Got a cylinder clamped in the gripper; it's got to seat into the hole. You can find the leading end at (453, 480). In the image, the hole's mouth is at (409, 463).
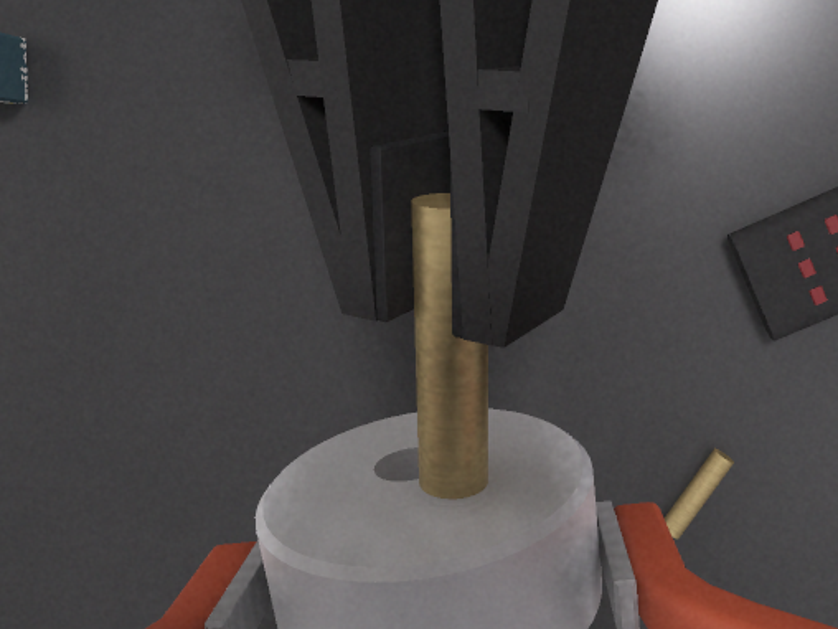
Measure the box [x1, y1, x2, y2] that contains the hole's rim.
[373, 447, 444, 481]
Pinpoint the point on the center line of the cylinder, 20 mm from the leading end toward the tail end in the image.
(451, 311)
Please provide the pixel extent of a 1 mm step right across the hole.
8.5
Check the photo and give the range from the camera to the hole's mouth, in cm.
10.6 cm
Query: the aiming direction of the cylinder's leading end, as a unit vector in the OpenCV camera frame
[-0.02, 0.94, 0.33]
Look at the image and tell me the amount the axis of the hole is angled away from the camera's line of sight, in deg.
64
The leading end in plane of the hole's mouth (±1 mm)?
Yes
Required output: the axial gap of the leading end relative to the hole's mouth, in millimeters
0.6
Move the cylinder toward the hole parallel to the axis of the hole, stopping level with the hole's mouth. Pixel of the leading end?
(454, 485)
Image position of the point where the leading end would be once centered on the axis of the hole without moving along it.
(408, 459)
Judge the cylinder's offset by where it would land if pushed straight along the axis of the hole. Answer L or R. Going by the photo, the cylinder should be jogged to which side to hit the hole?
L
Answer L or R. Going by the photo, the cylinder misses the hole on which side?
R
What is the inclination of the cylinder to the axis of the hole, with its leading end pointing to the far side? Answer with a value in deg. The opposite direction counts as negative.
2
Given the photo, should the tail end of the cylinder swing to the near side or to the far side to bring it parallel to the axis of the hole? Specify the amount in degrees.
2° to the far side
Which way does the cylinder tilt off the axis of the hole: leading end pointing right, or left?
Left
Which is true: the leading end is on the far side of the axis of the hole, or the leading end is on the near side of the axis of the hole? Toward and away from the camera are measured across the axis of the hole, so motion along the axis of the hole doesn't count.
Near side
